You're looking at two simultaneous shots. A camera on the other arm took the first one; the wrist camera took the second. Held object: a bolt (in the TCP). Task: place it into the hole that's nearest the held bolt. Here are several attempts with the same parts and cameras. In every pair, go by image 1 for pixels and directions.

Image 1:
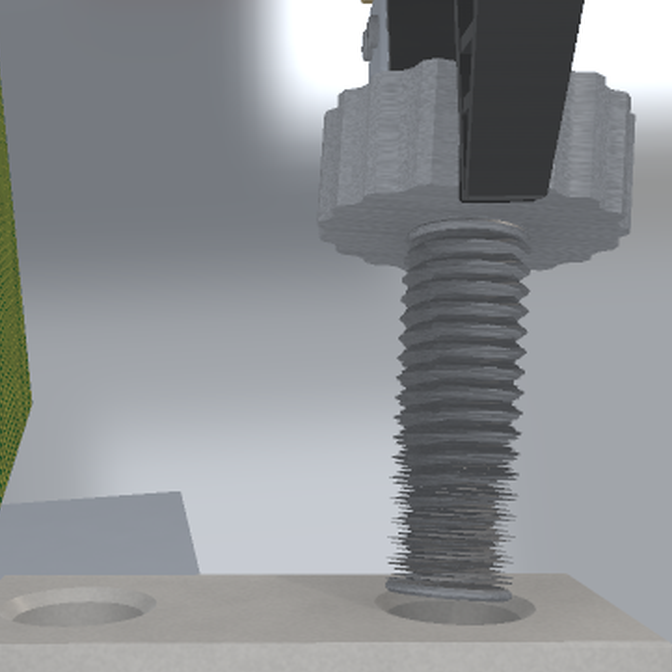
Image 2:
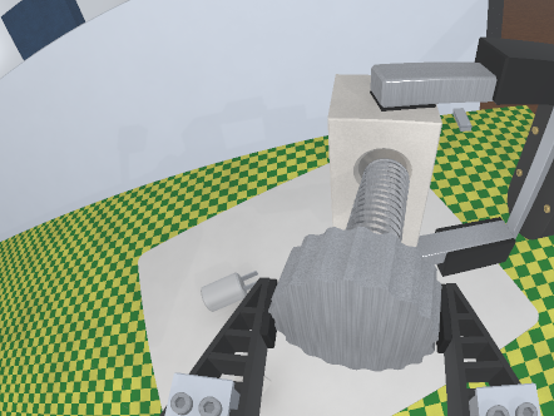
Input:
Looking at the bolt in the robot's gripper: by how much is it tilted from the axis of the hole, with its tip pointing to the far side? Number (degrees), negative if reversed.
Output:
-10.0
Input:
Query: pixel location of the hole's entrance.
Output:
(453,603)
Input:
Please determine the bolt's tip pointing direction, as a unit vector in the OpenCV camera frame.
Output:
[-0.07, 0.99, -0.07]

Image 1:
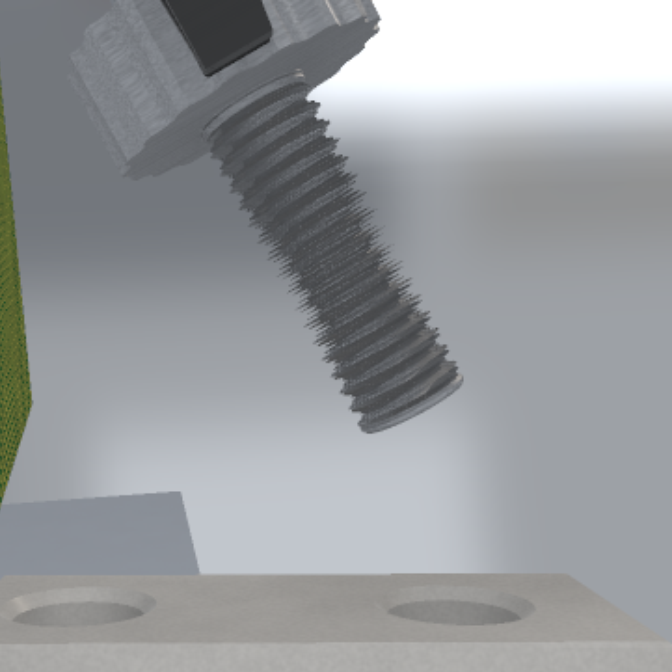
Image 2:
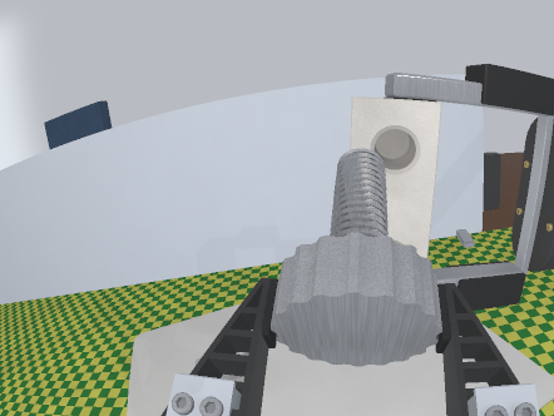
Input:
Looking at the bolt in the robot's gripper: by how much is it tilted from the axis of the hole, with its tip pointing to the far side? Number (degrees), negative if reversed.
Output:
8.4
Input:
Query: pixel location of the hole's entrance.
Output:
(453,603)
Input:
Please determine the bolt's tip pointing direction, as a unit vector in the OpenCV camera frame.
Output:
[0.49, 0.87, 0.11]

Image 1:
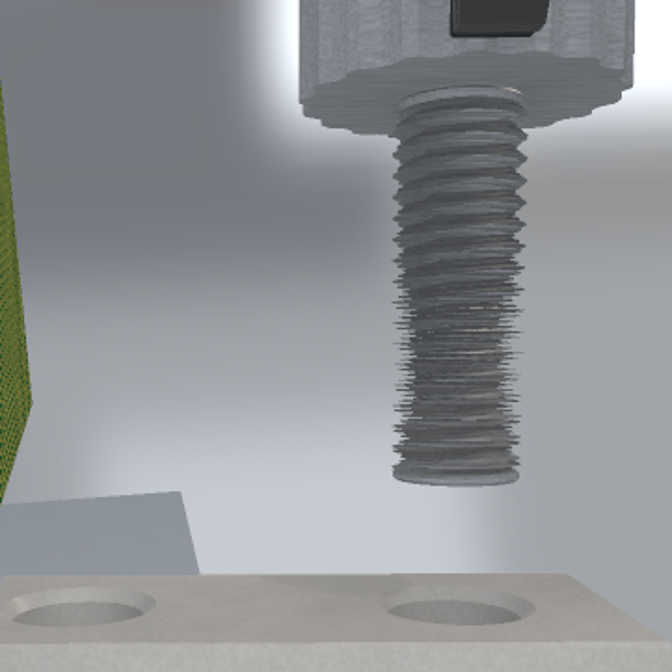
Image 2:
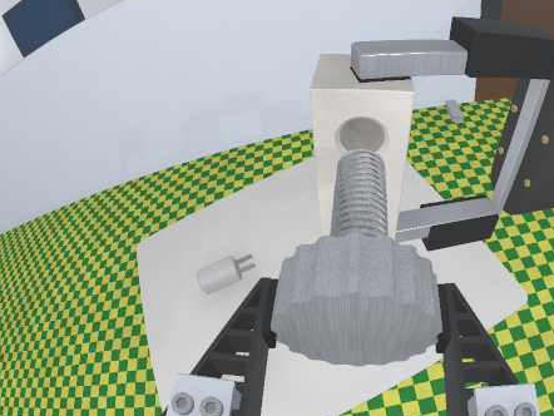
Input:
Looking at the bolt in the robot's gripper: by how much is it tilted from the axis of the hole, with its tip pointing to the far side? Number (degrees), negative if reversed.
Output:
0.0
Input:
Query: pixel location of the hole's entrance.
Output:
(453,603)
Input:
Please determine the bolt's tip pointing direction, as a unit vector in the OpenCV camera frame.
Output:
[0.01, 1.00, 0.09]
